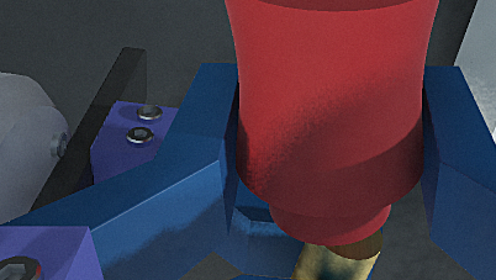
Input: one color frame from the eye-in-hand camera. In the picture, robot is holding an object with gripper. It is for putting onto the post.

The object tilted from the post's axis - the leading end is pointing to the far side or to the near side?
Far side
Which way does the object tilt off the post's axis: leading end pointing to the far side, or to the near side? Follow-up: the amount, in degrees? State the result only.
Far side, 5°
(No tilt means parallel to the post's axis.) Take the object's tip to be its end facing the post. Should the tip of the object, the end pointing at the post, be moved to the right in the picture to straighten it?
No
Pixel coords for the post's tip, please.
[348, 231]
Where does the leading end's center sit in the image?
[329, 202]
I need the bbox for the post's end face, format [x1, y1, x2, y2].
[313, 205, 383, 259]
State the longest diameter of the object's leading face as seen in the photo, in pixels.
122 px
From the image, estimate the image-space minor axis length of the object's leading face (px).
83 px
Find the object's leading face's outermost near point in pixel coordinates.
[311, 245]
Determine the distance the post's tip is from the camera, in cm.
11.4 cm
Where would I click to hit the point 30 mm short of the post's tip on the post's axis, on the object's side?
[410, 94]
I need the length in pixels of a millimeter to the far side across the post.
3.8
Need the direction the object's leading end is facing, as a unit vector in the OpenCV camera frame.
[-0.03, 0.82, 0.57]
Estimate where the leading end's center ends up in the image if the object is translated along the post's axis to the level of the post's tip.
[321, 221]
